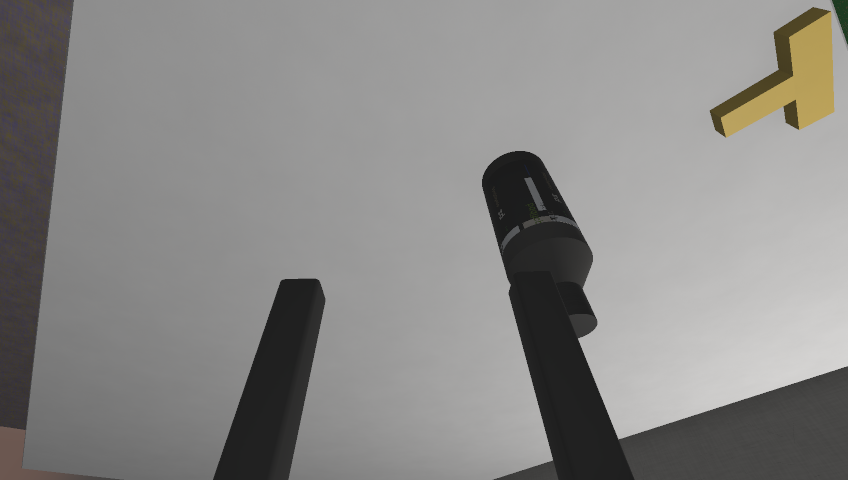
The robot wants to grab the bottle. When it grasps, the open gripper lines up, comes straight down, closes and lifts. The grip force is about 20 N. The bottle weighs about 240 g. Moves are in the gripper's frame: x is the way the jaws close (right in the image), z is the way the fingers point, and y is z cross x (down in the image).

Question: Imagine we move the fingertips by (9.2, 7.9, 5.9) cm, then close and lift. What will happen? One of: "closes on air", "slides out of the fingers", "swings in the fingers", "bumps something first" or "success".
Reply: success
